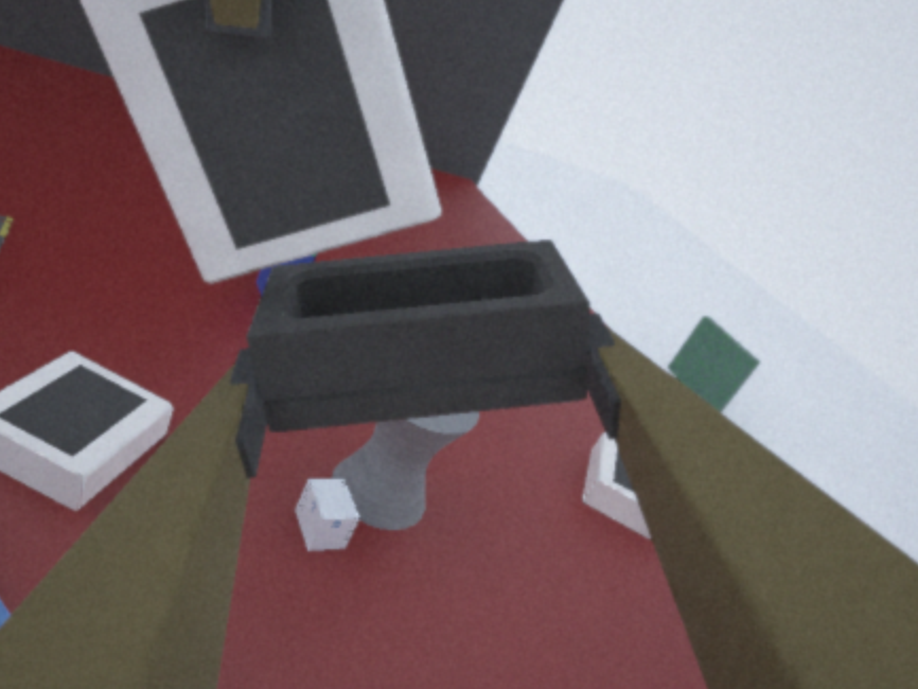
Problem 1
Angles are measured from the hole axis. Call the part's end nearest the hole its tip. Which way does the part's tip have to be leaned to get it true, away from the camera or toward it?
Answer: Away
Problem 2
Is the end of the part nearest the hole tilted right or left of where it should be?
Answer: right
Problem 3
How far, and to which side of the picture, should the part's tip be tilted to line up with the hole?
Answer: 10° to the left
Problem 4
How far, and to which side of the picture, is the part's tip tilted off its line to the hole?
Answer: 10° to the right
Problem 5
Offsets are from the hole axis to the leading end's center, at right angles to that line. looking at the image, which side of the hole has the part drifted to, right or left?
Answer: left
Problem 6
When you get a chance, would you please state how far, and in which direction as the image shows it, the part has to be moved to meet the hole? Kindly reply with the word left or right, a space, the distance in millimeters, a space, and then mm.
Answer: right 17.4 mm
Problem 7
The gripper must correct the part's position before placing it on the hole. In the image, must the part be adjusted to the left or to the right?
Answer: To the right
